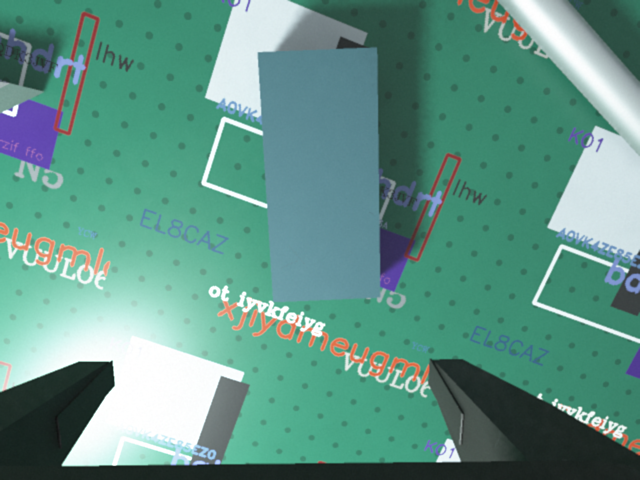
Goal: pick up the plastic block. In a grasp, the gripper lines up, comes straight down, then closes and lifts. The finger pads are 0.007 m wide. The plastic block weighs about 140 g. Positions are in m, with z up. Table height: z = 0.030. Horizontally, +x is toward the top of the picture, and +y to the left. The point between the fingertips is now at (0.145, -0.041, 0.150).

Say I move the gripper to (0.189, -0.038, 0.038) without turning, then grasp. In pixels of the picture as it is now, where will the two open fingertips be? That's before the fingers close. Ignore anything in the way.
(204, 178) and (367, 178)

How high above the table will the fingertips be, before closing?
0.008 m

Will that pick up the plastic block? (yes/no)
no
